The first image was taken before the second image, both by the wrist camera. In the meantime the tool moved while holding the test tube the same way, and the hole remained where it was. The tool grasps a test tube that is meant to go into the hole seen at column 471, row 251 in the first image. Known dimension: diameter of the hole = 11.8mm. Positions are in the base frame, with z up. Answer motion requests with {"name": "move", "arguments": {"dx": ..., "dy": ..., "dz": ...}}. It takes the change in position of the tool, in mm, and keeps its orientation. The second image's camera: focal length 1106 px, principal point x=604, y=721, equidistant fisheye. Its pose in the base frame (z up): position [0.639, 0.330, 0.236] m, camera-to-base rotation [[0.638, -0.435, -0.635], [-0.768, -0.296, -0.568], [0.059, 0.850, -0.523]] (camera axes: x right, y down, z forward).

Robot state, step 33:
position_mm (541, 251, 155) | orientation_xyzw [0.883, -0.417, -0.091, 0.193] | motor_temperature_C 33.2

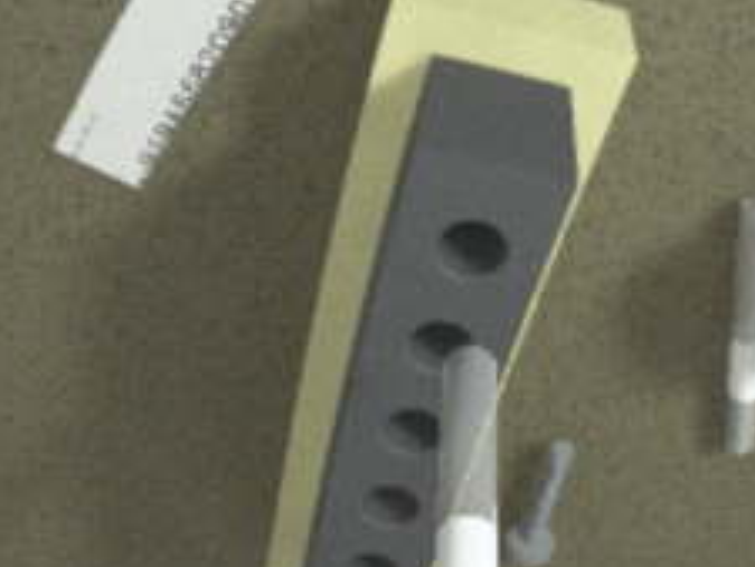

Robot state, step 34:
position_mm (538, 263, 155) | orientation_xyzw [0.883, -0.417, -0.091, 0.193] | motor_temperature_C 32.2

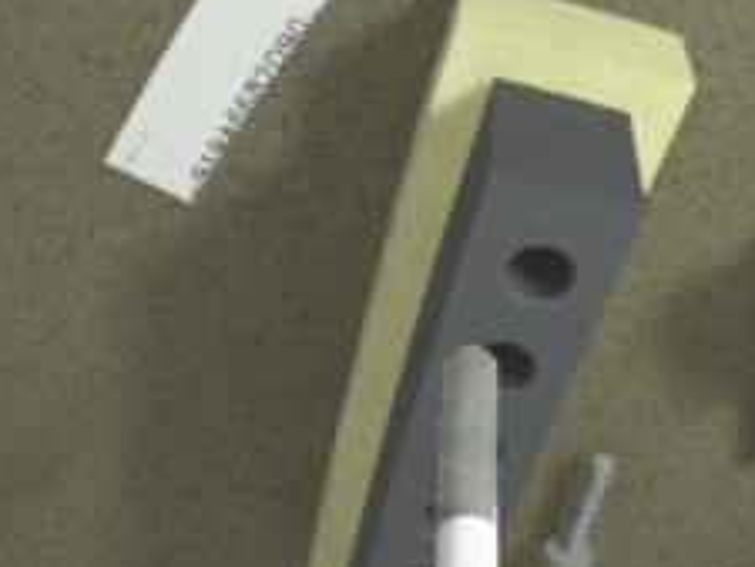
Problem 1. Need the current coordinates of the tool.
(538, 263, 155)
